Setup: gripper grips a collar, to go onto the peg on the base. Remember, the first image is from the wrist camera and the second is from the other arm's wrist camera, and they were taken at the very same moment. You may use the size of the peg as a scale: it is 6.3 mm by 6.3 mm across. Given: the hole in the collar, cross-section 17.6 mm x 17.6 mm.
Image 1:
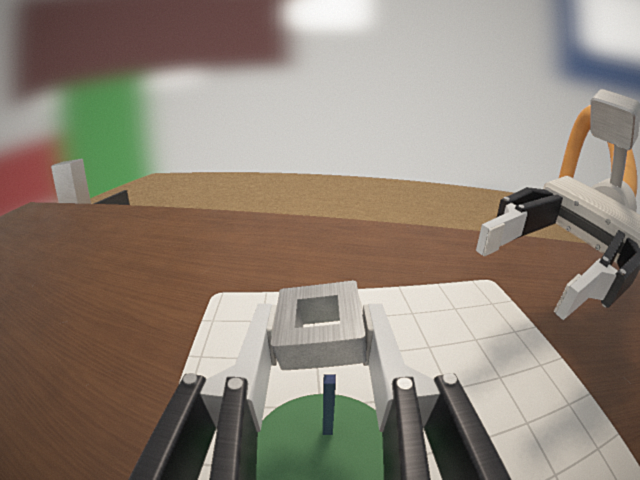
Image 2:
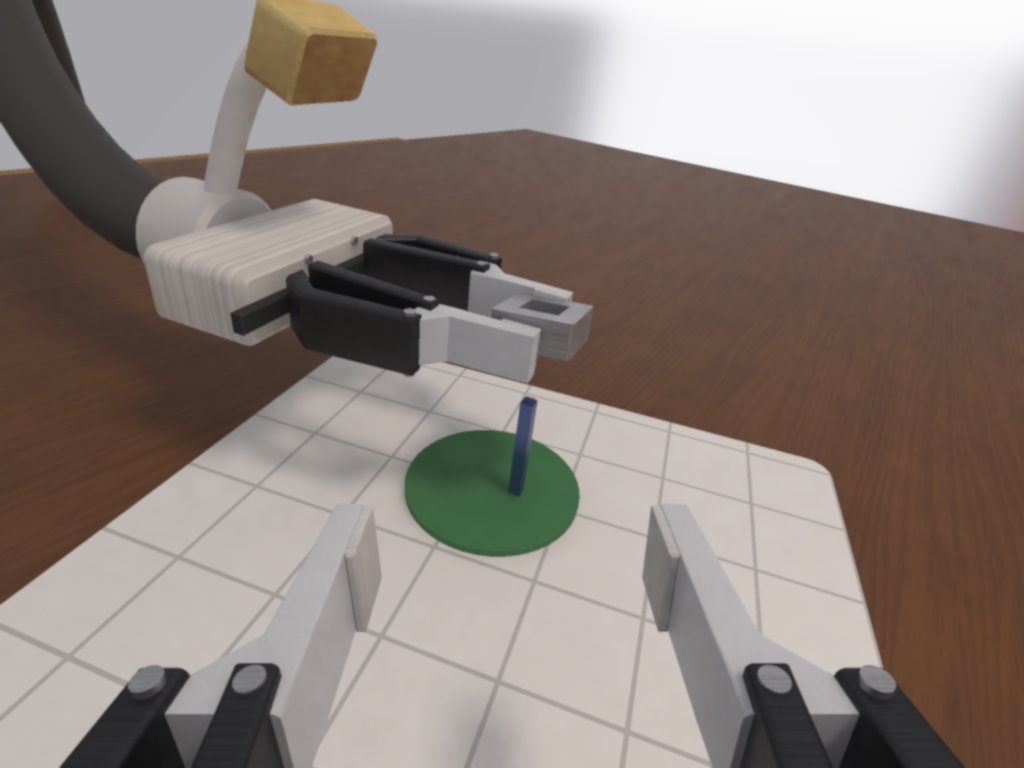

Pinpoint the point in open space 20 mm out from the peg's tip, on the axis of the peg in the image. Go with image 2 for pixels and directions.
(535, 361)

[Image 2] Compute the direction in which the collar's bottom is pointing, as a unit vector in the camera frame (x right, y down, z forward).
[-0.10, 0.92, 0.39]

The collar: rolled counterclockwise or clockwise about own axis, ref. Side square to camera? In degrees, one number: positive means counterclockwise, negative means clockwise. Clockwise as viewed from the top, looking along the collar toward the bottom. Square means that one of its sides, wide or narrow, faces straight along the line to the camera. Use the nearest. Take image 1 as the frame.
-8

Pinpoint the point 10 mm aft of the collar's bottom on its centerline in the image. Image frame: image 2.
(543, 319)

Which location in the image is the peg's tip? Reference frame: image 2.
(529, 398)

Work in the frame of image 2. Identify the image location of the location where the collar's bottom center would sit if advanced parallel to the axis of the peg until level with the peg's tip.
(532, 395)

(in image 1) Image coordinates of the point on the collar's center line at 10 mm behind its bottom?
(319, 320)

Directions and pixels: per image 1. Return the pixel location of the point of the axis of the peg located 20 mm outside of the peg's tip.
(330, 349)

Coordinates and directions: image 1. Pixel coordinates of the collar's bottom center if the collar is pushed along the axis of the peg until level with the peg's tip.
(322, 376)

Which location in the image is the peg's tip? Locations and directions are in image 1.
(329, 376)

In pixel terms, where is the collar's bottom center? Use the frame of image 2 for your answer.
(540, 341)

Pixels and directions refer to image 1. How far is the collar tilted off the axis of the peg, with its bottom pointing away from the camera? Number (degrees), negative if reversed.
4

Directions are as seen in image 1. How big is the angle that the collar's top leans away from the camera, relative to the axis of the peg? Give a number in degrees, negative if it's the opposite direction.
-4

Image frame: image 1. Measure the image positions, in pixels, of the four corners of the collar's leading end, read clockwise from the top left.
(286, 314), (358, 306), (367, 363), (279, 371)

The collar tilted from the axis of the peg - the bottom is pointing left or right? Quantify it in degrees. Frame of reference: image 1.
8 degrees right

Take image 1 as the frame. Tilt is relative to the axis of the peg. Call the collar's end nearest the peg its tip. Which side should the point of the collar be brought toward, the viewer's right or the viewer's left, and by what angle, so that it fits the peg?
The viewer's left, 8°

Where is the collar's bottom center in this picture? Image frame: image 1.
(322, 336)

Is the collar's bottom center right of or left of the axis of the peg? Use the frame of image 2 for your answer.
right

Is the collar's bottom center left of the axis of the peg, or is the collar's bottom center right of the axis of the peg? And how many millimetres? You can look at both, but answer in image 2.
1 mm right
